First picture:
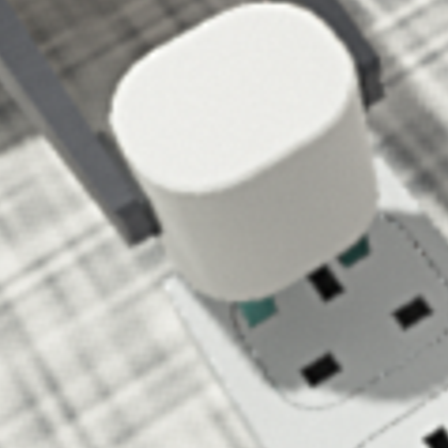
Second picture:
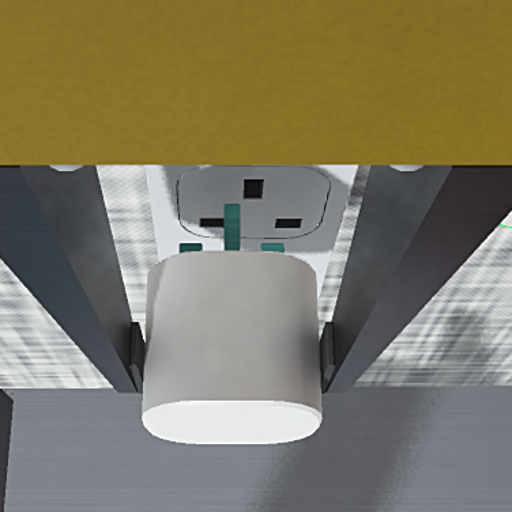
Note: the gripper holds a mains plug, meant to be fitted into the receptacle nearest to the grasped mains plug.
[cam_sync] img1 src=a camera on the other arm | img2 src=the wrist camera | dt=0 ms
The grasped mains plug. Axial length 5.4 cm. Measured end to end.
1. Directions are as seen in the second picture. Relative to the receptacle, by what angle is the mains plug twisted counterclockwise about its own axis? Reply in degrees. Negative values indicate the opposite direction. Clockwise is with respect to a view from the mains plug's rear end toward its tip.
1
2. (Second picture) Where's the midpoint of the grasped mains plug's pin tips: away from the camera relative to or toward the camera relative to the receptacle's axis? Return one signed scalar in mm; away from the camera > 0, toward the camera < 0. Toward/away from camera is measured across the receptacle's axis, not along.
-10.6
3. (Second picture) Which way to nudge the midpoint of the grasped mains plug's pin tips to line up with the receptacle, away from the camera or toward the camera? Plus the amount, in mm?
10.6 mm away
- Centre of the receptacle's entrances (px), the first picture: (342, 307)
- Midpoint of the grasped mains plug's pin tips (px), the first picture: (282, 252)
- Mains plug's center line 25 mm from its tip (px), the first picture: (261, 183)
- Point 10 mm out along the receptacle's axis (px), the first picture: (336, 282)
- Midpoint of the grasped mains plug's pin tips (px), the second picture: (231, 227)
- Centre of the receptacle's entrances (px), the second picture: (251, 204)
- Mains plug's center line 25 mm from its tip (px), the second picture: (231, 315)
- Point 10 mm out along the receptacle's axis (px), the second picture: (252, 236)
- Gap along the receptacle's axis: 13.4 mm
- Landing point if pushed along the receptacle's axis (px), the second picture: (231, 182)
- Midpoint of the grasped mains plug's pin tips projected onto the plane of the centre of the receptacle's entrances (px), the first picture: (293, 286)
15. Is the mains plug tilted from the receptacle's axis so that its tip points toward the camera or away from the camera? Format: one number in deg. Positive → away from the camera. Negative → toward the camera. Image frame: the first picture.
0
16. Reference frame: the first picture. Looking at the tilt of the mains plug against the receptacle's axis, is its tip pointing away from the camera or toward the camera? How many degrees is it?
0°
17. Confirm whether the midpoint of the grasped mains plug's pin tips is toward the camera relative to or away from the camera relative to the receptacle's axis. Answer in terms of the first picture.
Away
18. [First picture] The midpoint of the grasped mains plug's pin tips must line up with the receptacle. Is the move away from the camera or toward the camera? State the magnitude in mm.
8.3 mm toward
